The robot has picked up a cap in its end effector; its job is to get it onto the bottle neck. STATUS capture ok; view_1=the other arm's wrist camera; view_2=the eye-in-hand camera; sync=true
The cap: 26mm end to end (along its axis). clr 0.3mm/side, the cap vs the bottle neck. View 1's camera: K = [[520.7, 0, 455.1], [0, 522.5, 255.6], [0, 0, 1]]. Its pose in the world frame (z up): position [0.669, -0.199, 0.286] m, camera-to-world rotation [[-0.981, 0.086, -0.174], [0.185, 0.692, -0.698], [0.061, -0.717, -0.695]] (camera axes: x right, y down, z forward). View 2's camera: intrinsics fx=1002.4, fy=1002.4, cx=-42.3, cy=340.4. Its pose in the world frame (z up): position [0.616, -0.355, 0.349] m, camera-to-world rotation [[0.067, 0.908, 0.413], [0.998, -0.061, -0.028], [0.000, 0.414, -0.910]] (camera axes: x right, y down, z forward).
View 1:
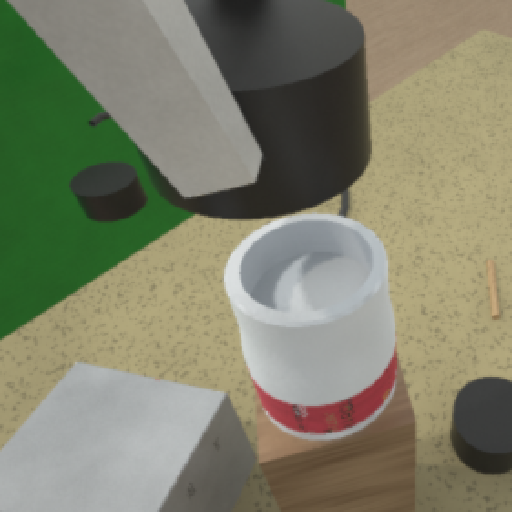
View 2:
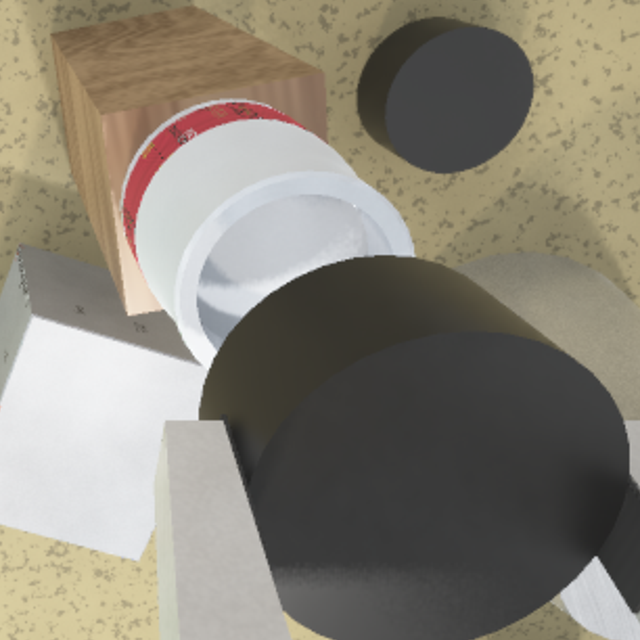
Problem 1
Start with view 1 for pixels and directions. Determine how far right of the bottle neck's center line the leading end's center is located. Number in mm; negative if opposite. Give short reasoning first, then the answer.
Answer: Leading end at [265, 152], bottle neck at [307, 262]
Gap along the axis ≈ 33.2 mm
Pushed straight on, it lands at [289, 261]
Its miss has a component of 17.6 px left
Scale that way ≈ 3.98 px/mm
Offset = 17.6 / 3.98 = 4.4 mm
Answer: -4.4
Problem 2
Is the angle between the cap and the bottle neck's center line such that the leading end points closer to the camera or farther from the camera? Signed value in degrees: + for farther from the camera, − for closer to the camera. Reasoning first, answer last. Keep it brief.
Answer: If it were straight, the cap would be seen about 58° from end-on
It's seen about 58° from end-on
Its rear end leans 58 - 58 = 0°
Answer: 0
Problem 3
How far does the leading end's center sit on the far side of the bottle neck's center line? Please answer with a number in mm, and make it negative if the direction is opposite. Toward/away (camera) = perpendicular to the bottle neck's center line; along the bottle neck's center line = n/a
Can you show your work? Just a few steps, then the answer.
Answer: View 1: leading end at [265, 152], bottle neck at [307, 262]
View 2: leading end at [357, 404], bottle neck at [295, 289]
Let g be the gap along the axis, d the offset away from view 1's camera, and s the offset to the right in view 1
s ≈ -4.4 mm
In view 1 it looks 25.0 mm out along the axis: 0.72 g + 0.69 d + 0.01 s = 25.0
In view 2 it looks 18.4 mm out along the axis: 0.47 g - 0.43 d - 0.77 s = 18.4
Solving: g = 33.3 mm, d = 1.5 mm
Answer: 1.5
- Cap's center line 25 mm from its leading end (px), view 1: [238, 36]
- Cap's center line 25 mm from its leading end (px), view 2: [431, 500]
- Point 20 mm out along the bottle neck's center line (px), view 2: [335, 337]
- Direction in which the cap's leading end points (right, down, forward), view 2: [0.00, -0.41, 0.91]
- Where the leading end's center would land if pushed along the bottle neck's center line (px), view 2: [288, 314]
